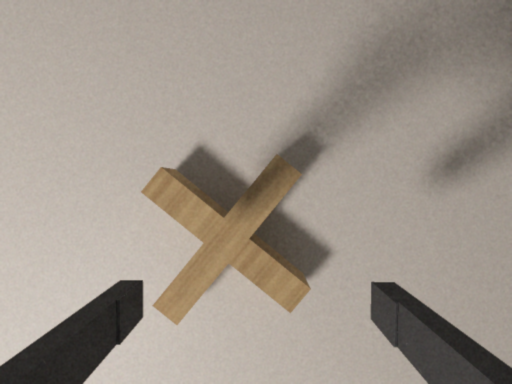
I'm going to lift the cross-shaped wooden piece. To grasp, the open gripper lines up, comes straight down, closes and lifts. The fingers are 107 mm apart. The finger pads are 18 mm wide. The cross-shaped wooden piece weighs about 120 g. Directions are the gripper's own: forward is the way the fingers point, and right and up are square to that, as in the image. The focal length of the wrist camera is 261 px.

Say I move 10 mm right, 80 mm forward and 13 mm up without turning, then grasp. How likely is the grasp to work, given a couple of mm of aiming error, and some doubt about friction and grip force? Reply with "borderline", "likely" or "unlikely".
unlikely
